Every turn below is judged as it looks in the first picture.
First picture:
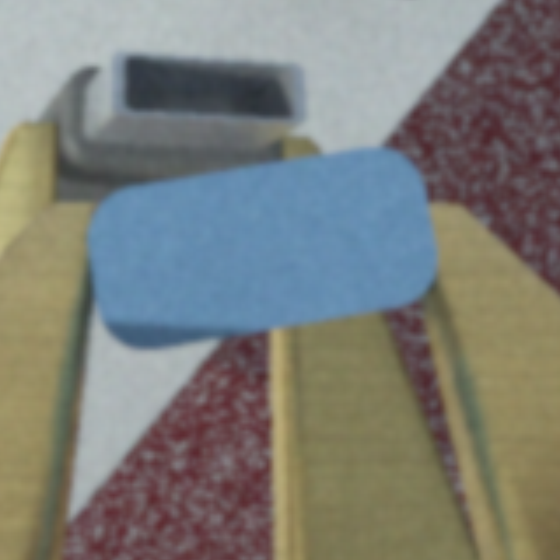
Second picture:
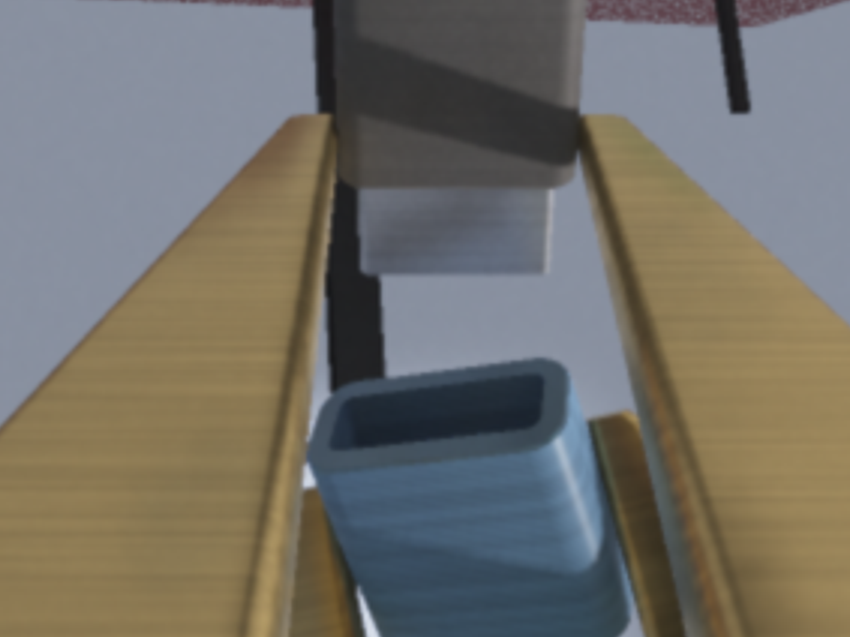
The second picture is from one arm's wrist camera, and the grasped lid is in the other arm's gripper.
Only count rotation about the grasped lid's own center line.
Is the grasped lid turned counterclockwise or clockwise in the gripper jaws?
counterclockwise
